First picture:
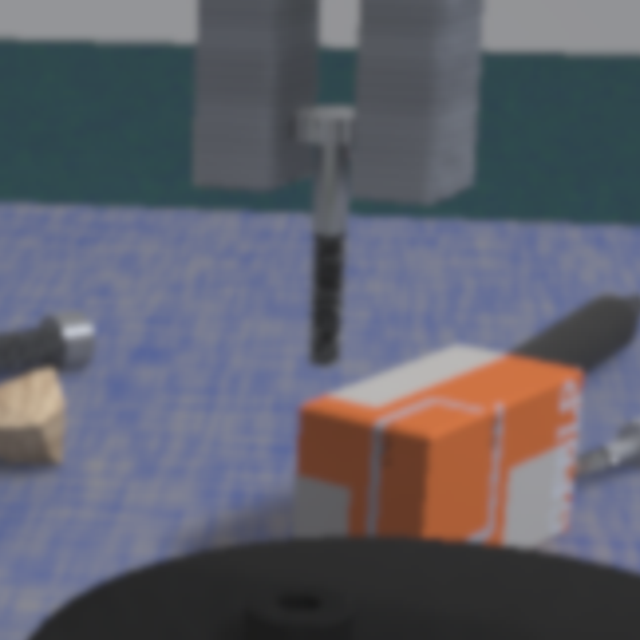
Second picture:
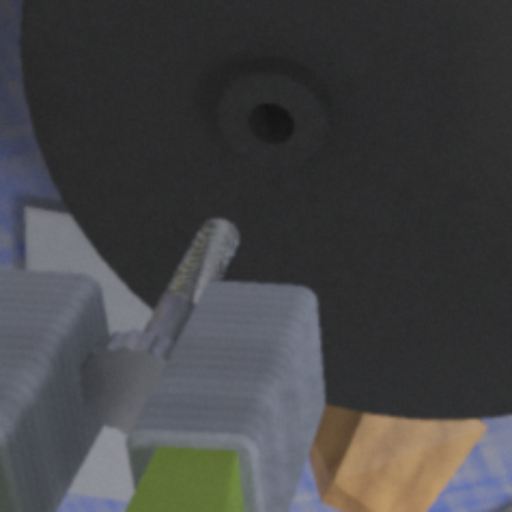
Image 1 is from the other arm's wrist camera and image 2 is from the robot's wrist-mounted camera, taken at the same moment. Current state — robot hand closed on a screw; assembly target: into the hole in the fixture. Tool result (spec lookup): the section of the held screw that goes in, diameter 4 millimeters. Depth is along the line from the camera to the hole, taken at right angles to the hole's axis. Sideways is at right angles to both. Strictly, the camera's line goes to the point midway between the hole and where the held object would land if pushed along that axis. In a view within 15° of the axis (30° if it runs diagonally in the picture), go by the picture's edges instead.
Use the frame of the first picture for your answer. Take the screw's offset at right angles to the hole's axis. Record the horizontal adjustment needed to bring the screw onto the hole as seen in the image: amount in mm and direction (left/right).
1 mm left
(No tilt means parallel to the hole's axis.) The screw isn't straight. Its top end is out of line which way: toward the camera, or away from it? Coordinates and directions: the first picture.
away
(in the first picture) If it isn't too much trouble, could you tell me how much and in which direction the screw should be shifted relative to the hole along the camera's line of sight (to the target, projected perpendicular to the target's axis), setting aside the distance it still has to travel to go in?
2 mm toward the camera
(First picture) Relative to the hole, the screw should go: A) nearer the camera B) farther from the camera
A
